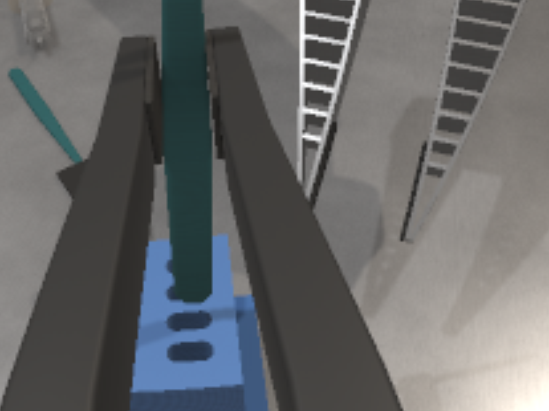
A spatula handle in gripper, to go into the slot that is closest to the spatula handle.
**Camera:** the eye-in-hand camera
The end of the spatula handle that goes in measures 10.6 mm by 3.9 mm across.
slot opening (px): [189, 320]
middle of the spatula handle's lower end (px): [193, 299]
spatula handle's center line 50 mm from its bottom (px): [188, 171]
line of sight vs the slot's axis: 34°
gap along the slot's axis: 8.9 mm
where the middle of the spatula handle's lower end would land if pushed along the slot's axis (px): [196, 316]
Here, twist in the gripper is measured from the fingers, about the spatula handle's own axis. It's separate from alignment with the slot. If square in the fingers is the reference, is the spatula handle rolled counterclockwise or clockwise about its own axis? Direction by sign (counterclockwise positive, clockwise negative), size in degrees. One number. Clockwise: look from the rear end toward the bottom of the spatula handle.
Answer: -2
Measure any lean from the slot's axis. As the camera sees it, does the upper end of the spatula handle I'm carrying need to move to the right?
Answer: No
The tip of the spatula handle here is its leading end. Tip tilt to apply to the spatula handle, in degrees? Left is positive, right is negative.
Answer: -4°
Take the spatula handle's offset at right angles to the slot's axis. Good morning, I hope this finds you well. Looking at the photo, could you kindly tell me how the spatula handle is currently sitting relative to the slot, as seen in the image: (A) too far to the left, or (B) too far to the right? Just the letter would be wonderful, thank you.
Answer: B
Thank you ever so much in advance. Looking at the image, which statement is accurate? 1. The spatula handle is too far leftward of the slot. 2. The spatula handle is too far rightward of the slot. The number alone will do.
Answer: 2
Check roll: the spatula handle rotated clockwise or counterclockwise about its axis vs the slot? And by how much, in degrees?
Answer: clockwise, 2°
